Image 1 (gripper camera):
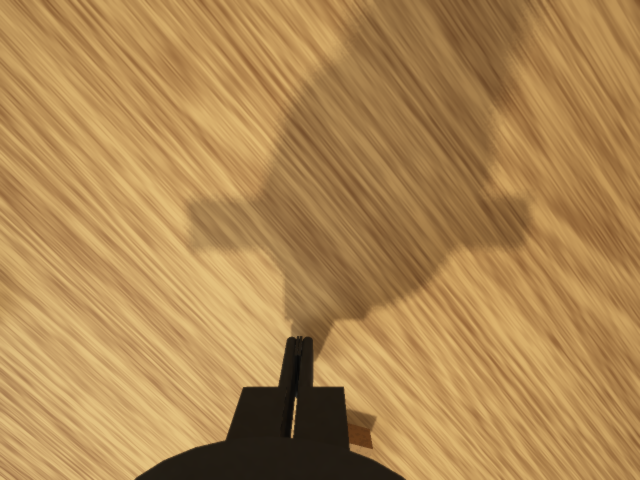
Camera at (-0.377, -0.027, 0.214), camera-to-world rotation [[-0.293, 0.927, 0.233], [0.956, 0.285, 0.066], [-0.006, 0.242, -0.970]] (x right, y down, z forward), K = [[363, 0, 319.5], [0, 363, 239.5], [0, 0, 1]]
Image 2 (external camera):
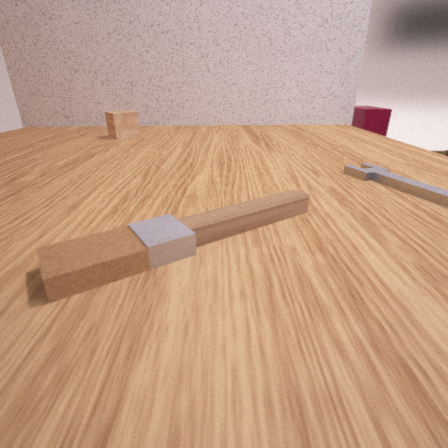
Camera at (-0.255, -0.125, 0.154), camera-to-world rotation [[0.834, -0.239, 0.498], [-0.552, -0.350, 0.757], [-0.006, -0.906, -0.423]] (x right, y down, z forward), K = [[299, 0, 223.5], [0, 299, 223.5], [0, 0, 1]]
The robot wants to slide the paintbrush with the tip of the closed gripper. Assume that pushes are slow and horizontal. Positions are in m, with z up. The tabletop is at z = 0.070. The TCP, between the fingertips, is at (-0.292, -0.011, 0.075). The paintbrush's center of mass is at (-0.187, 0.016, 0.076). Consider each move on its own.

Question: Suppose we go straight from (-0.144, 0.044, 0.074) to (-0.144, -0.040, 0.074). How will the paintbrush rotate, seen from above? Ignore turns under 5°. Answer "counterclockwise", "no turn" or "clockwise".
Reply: clockwise

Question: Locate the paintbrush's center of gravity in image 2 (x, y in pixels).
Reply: (188, 232)

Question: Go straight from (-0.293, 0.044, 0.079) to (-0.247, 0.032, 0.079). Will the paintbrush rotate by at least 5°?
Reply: No.

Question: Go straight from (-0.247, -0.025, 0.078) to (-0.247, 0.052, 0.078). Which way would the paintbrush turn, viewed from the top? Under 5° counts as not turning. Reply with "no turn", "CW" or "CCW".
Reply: CW

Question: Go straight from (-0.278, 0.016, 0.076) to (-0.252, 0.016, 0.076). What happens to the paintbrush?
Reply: It slides along with almost no turn.
